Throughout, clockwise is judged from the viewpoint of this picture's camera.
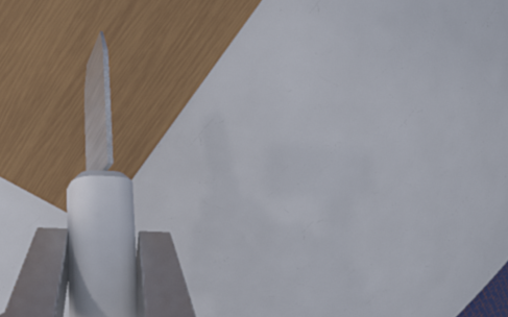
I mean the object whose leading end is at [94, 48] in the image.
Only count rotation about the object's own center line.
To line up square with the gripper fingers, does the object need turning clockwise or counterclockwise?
Counterclockwise
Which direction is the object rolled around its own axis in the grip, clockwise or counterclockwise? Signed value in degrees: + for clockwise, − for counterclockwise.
+13
